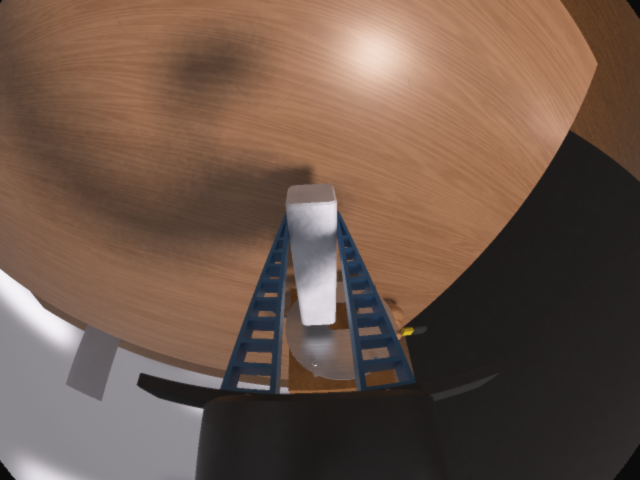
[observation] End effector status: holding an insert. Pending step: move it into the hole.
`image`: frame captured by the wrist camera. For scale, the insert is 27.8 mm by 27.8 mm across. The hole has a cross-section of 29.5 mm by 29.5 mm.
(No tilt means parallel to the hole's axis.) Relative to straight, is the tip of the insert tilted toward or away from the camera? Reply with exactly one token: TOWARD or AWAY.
TOWARD
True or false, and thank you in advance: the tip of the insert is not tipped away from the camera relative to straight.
True
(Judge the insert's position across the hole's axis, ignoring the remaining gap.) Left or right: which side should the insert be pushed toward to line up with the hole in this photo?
right
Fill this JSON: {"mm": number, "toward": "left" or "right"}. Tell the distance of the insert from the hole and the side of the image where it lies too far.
{"mm": 22.3, "toward": "left"}
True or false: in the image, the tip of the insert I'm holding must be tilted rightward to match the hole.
False
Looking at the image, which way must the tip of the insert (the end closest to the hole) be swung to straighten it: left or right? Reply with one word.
left
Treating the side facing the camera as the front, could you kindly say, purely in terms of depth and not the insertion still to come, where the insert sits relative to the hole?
In front of it
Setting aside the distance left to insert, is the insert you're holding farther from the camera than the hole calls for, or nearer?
Nearer
